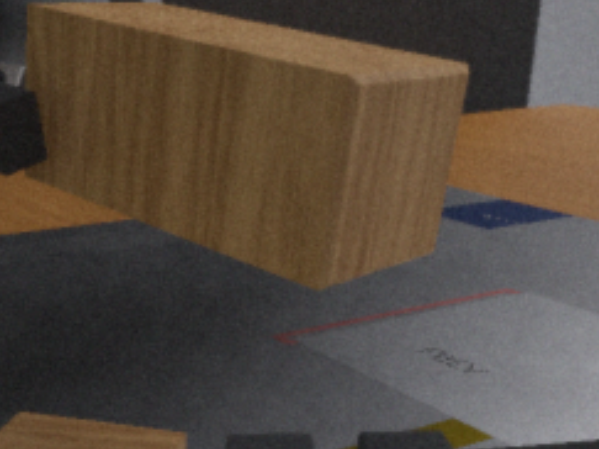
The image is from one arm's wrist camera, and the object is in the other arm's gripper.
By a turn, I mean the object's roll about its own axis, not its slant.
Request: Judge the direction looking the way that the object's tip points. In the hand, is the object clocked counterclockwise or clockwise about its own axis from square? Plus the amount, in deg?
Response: counterclockwise, 14.0°

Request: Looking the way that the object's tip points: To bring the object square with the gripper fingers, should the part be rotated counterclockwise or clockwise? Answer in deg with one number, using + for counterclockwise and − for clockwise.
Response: -14.0

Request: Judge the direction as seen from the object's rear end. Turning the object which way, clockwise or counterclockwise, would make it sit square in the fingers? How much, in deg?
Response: clockwise, 14.0°
